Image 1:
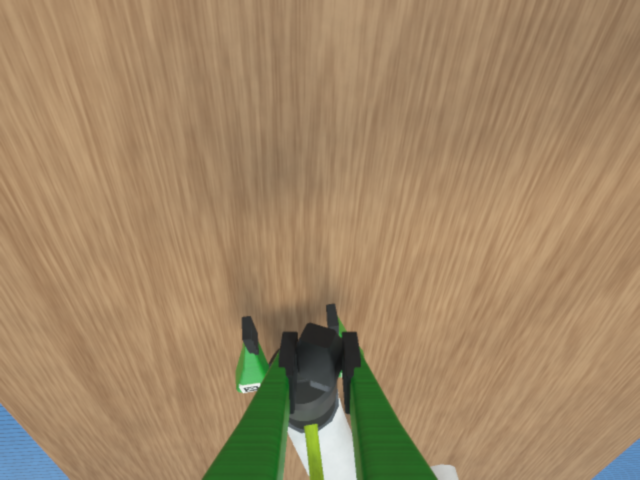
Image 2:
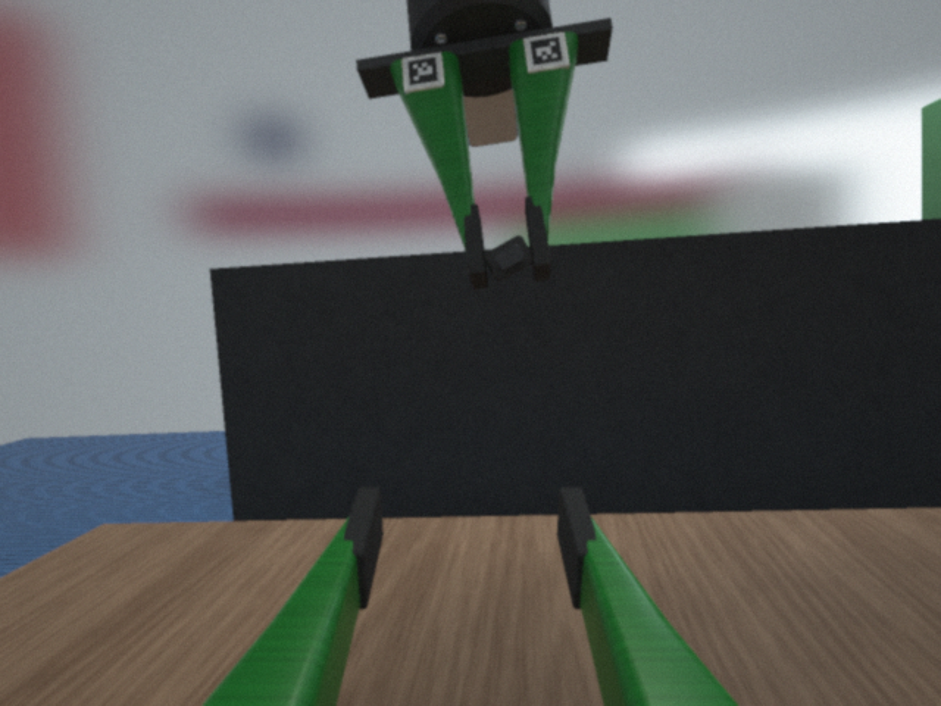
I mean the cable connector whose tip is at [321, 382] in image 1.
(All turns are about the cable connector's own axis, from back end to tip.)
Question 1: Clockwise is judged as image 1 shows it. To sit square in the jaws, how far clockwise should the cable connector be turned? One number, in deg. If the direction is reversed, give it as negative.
-21.4
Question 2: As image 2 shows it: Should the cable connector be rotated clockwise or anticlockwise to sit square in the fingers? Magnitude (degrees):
21.4° clockwise
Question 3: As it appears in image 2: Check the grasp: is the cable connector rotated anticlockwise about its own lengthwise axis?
yes
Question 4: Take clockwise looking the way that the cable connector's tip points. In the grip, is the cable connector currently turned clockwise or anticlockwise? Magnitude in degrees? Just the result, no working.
21.4° clockwise
